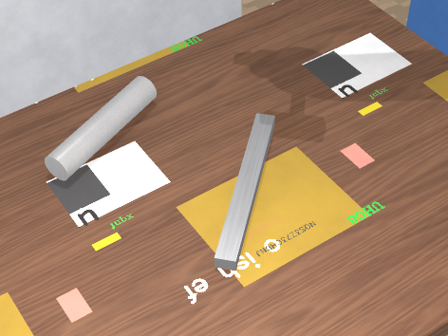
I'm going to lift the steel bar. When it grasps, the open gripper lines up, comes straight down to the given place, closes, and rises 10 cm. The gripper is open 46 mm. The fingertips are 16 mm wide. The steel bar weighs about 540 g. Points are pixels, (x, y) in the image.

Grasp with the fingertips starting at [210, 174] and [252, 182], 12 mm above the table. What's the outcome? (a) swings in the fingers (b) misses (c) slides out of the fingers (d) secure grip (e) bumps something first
e
